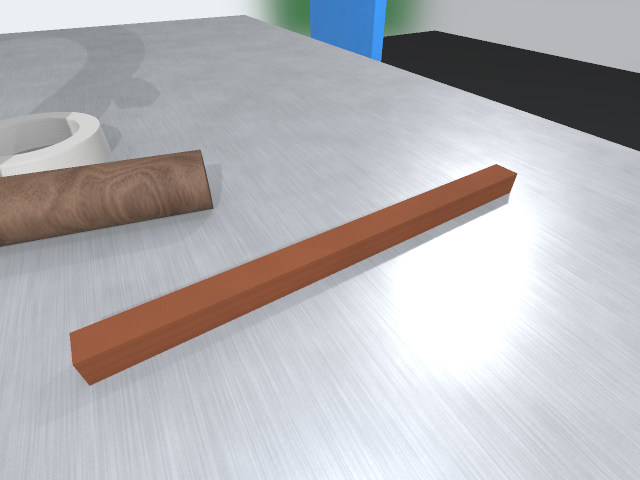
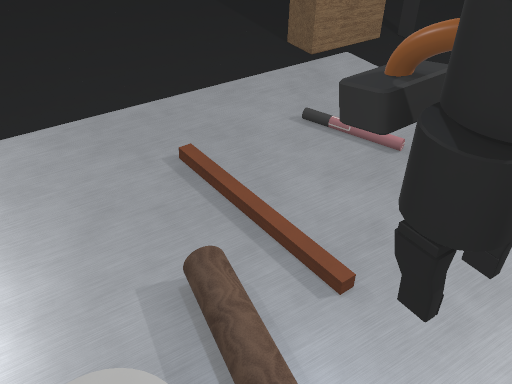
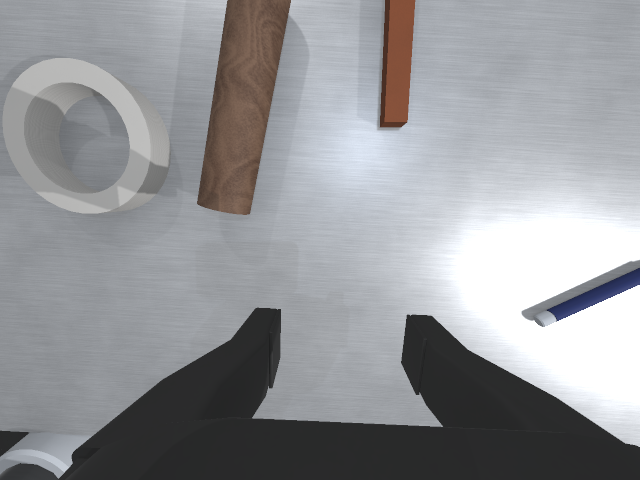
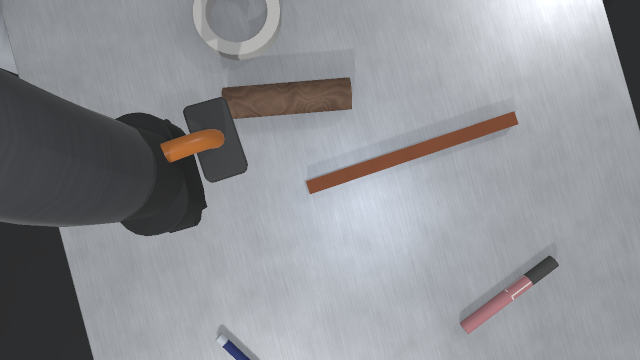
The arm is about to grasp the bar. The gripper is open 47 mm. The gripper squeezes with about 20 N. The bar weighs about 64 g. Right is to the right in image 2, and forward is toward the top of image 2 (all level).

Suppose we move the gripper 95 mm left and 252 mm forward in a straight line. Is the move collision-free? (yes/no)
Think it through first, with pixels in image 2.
Path of the gripper's tip: (449, 285) to (272, 90)
Height above the table: 124 mm to 124 mm
Nothing is in the way.
Answer: yes
